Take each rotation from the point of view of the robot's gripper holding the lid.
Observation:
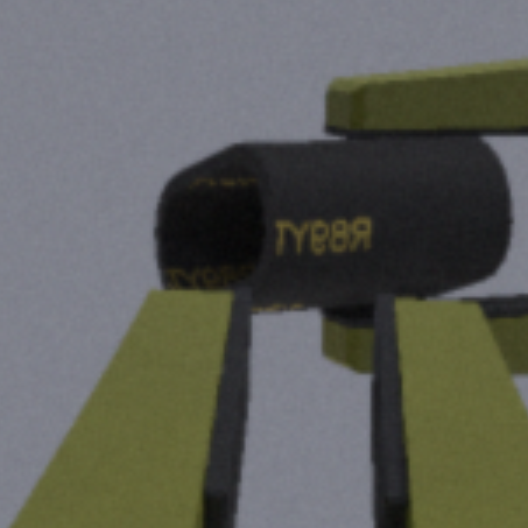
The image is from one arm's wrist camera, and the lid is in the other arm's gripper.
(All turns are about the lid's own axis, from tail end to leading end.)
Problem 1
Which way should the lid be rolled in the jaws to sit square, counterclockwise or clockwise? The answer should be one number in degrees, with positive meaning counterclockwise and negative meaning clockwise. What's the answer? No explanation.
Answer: 19

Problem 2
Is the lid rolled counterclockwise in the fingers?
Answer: No
